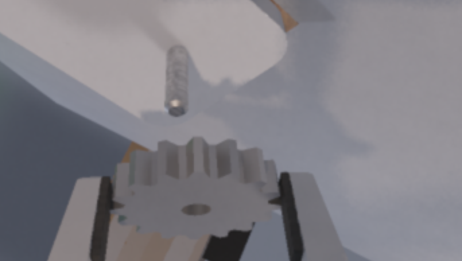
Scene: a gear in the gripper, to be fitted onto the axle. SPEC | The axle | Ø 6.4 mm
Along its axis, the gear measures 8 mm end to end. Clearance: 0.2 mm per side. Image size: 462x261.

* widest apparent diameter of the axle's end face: 16 px
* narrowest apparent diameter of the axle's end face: 11 px
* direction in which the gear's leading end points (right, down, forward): [-0.04, -0.74, 0.67]
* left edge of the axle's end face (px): (168, 111)
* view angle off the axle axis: 49.5°
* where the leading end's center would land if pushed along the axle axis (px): (193, 117)
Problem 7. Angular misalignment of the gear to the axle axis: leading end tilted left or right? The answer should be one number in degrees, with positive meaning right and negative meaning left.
-1.1
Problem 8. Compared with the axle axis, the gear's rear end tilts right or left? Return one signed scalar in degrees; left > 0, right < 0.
-1.1
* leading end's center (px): (195, 177)
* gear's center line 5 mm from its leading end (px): (195, 198)
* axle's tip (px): (176, 111)
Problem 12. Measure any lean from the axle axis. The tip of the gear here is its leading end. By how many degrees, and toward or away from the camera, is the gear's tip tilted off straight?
8.3 degrees, toward the camera.
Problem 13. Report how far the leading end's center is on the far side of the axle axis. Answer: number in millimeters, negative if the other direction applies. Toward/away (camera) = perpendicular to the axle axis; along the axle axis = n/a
2
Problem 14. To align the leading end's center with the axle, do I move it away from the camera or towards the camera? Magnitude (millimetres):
2 mm towards
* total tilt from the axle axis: 8.4°
